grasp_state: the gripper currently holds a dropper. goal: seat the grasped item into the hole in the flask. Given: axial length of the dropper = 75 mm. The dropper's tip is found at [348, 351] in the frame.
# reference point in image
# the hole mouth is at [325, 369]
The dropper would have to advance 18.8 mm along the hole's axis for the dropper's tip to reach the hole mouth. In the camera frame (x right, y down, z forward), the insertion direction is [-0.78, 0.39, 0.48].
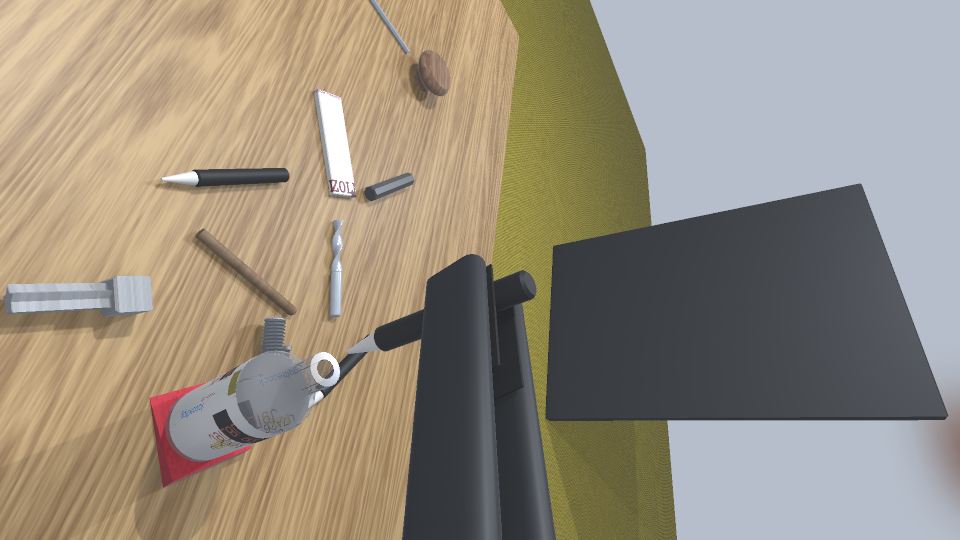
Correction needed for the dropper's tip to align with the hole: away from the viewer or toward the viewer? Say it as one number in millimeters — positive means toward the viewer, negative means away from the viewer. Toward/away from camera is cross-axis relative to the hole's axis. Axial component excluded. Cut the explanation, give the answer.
-3.8
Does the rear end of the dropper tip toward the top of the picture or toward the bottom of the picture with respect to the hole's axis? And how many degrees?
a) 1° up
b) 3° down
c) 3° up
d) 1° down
b
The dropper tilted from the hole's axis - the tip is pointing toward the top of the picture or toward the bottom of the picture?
up
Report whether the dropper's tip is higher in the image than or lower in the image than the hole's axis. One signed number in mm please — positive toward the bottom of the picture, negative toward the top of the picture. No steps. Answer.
-2.2
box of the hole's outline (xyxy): [317, 359, 333, 378]
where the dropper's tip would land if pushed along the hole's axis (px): [316, 367]
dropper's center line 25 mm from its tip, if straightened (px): [397, 329]
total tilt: 3°
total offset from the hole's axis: 4.4 mm
